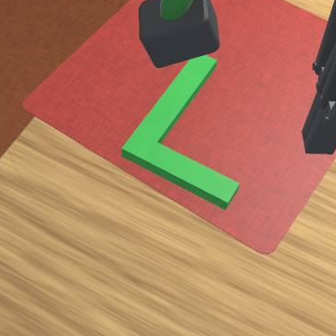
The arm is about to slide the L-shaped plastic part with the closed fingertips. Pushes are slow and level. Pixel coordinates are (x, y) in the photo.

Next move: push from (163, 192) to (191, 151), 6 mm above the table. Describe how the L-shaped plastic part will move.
It slides, and turns counterclockwise by about 15° (seen from above).

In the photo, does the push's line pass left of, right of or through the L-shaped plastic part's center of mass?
Right of it

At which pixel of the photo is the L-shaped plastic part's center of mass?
(178, 130)

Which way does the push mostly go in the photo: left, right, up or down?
up
